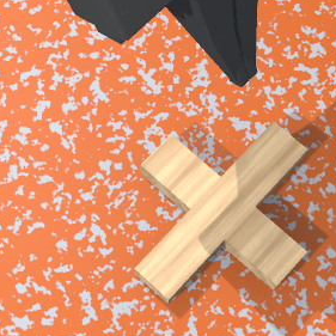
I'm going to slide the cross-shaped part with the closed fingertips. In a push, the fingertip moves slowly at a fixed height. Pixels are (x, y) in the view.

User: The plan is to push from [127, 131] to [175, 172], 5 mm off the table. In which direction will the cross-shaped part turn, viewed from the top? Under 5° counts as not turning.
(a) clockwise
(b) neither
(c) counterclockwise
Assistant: b
